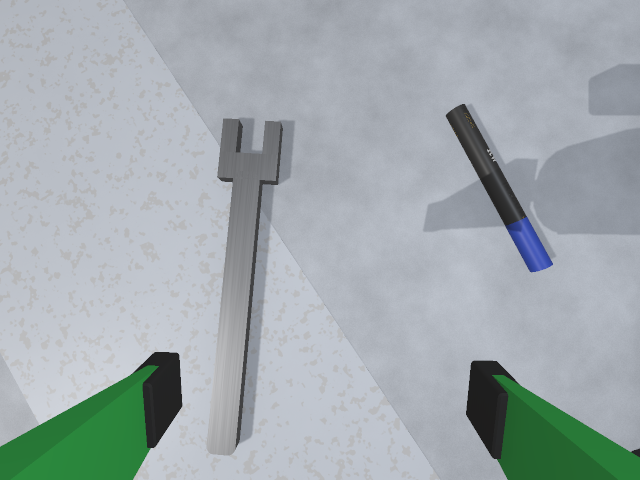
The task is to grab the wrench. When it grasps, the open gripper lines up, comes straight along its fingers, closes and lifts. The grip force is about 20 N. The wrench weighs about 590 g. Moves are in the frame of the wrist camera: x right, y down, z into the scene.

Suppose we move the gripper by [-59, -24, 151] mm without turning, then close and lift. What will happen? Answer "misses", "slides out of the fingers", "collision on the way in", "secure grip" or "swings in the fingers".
secure grip

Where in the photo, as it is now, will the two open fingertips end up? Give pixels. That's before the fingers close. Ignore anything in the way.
[188, 265] and [301, 267]

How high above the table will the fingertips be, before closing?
8 mm
